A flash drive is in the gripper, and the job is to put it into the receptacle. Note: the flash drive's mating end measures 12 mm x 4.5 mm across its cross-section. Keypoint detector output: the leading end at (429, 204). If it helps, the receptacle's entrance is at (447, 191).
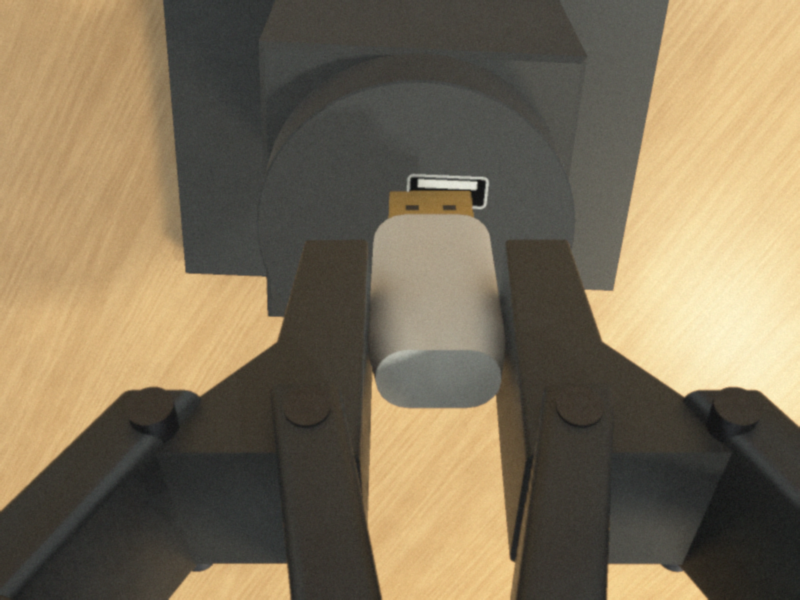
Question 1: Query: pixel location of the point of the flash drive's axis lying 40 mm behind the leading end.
(437, 360)

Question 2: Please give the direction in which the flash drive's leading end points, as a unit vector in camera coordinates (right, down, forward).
[0.00, -0.52, 0.85]

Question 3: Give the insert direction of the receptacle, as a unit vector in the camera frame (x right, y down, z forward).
[0.00, -0.53, 0.85]

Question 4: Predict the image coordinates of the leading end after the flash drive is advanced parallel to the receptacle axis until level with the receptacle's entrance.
(427, 164)

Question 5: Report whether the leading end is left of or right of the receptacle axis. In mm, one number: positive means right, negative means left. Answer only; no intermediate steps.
-2.9

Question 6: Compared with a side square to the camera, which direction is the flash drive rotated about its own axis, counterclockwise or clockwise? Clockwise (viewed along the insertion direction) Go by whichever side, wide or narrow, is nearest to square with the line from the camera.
Clockwise

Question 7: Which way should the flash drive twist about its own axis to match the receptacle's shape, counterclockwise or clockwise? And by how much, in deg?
Clockwise, 3 deg

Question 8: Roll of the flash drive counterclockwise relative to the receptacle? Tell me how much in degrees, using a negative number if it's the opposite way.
3

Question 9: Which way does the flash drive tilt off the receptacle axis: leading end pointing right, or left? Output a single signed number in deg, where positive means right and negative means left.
0

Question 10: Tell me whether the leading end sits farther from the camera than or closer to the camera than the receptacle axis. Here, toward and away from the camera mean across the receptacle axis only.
Closer

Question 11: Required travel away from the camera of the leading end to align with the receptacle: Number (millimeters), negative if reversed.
5.2
